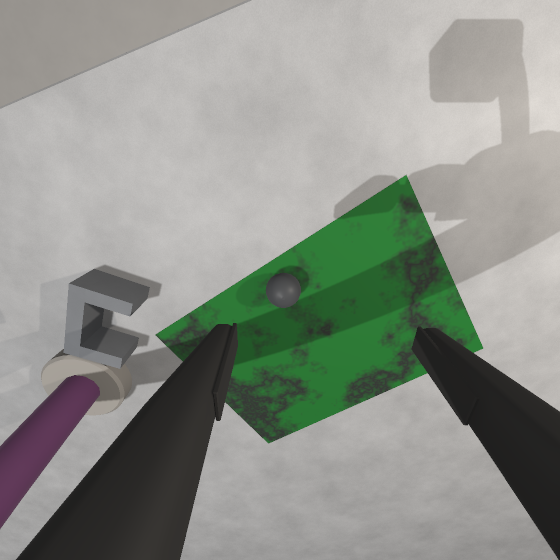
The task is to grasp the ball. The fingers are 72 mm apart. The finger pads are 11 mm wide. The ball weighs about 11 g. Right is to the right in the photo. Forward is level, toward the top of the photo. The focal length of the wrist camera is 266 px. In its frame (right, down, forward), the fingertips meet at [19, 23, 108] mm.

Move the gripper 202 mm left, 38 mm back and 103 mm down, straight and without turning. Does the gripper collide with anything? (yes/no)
no
